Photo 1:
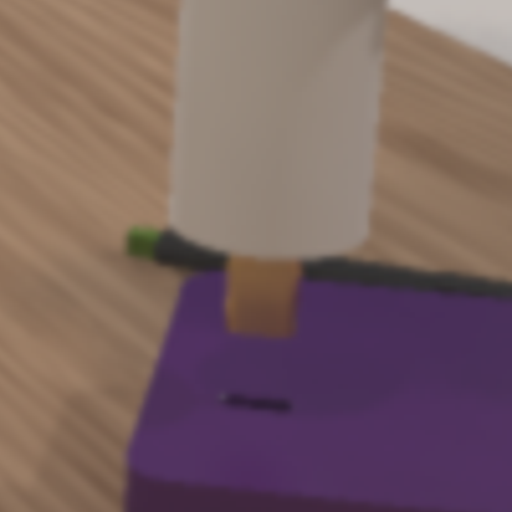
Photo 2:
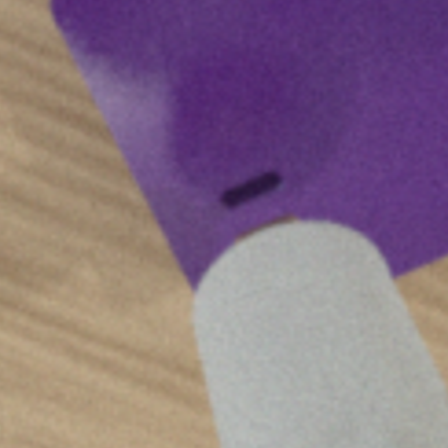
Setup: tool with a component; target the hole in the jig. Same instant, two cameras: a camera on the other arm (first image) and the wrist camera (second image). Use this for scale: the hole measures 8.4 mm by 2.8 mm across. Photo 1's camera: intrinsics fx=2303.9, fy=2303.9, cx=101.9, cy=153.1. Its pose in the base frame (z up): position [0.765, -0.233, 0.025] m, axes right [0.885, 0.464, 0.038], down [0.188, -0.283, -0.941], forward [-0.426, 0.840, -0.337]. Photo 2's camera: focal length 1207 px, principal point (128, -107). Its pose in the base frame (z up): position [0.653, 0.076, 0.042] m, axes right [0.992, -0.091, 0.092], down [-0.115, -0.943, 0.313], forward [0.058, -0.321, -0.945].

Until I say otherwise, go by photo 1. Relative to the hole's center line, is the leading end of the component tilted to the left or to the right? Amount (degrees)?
0°
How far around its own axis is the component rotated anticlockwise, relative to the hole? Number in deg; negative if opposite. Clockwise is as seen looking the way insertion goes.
0
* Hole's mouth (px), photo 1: (255, 402)
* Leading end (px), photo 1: (260, 331)
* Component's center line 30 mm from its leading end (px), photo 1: (278, 80)
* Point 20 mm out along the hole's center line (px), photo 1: (266, 241)
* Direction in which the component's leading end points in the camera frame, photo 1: [-0.04, 0.94, 0.34]
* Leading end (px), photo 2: (266, 231)
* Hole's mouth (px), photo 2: (251, 190)
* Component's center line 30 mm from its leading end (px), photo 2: (329, 410)
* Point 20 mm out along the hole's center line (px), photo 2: (285, 288)
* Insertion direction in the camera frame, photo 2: [-0.09, -0.31, 0.95]
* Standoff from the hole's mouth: 9 mm
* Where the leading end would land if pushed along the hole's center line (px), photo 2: (252, 191)
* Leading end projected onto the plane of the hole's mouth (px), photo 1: (255, 403)
